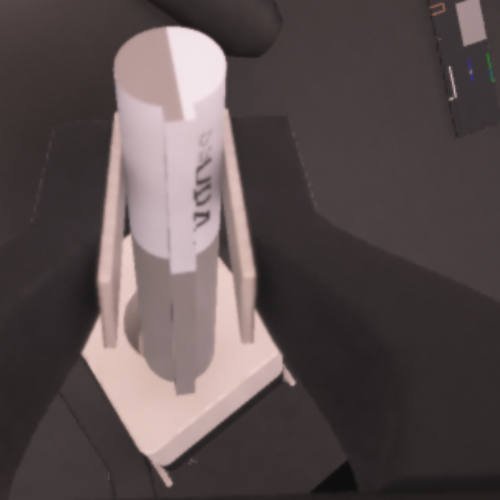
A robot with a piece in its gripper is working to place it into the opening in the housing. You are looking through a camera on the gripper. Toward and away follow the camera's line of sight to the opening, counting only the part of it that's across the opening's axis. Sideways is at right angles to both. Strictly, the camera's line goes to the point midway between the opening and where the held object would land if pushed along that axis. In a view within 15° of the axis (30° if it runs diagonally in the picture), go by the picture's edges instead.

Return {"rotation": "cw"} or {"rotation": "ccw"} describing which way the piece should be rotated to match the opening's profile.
{"rotation": "ccw"}
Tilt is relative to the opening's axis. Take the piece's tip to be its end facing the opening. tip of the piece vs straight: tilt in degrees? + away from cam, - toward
-8°
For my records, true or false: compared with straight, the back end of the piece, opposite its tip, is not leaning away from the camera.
False
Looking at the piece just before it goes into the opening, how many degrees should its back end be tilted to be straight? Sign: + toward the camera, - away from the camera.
+8°
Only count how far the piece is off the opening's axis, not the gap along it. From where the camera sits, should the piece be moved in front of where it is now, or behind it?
behind
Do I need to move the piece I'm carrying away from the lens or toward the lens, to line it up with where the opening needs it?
I need to move it away from the lens.
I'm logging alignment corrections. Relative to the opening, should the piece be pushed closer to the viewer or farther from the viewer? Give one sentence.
It should be pushed farther from the viewer.
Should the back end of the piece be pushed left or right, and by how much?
Left, 11°
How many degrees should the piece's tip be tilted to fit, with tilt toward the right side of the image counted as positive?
11°
